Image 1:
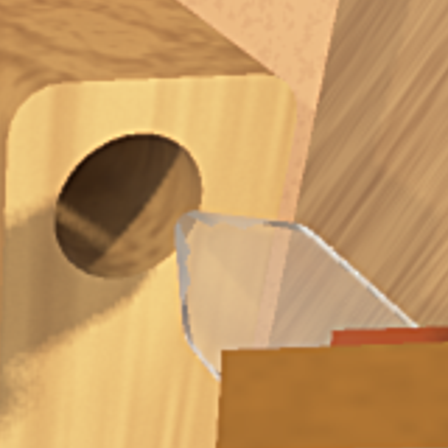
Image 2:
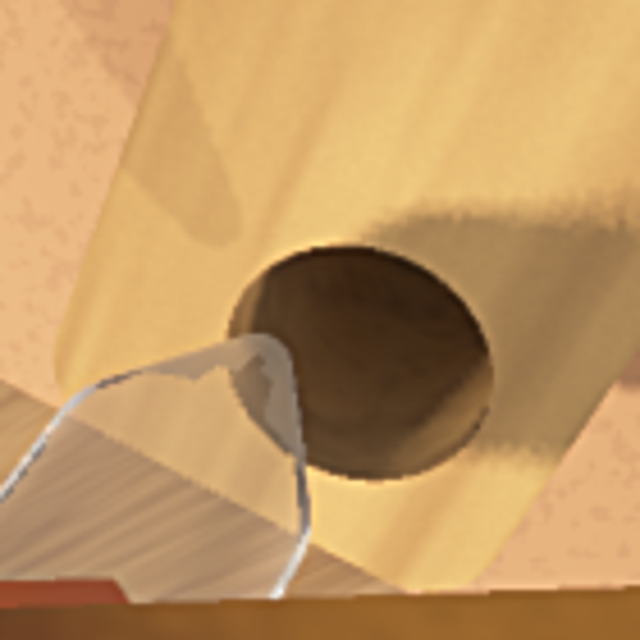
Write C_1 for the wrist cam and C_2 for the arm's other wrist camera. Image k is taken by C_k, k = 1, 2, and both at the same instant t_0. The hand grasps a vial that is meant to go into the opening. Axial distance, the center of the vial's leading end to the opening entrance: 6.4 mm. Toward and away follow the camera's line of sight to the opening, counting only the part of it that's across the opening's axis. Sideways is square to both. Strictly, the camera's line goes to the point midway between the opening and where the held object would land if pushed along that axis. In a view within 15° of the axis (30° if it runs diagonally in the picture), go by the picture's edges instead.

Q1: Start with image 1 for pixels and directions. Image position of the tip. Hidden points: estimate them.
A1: (191, 227)
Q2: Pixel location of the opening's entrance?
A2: (130, 208)
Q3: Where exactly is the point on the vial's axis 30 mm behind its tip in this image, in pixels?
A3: (293, 334)
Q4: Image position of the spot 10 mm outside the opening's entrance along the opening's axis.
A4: (160, 241)
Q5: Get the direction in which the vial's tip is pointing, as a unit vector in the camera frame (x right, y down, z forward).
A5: [-0.48, -0.55, 0.69]
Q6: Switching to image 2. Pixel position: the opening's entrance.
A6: (354, 367)
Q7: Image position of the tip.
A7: (260, 361)
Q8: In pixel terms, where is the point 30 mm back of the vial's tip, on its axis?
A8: (126, 563)
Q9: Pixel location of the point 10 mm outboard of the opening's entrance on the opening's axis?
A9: (316, 425)
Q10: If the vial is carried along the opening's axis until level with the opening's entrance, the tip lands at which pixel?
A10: (285, 326)
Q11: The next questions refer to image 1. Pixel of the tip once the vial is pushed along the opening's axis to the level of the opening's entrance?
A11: (172, 207)
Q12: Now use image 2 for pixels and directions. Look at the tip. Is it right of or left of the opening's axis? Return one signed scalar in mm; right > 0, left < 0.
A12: -7.1
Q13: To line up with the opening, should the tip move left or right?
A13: Right
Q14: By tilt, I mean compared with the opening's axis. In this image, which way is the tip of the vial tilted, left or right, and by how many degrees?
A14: Left, 1.5 degrees
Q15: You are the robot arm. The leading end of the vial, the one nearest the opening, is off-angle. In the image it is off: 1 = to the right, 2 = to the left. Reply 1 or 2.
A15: 2
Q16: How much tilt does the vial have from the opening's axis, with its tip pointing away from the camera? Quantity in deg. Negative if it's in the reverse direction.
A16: -1.2
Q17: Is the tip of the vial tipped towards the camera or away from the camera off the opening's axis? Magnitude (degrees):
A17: Towards, 1.2°
